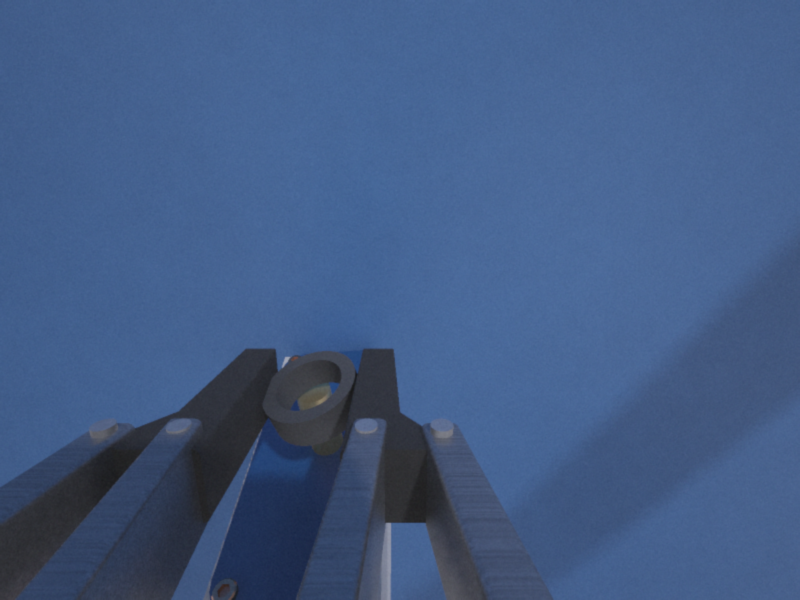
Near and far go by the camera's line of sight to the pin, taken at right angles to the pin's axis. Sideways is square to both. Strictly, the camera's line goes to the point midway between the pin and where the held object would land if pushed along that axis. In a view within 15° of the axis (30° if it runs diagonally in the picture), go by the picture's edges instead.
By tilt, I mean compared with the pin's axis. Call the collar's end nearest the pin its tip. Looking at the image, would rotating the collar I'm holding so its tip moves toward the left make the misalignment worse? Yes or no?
No
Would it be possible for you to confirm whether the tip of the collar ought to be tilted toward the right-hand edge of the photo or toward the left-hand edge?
It ought to be tilted toward the left-hand edge.
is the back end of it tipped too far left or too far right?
left
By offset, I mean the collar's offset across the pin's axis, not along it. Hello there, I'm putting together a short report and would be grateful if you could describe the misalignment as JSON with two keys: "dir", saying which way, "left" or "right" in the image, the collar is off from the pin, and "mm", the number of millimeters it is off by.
{"dir": "right", "mm": 0.8}
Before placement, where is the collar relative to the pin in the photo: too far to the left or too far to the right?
It's too far to the right.
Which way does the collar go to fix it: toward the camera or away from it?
Away from the camera, 11.6 mm.
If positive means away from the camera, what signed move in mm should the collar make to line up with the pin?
+11.6 mm
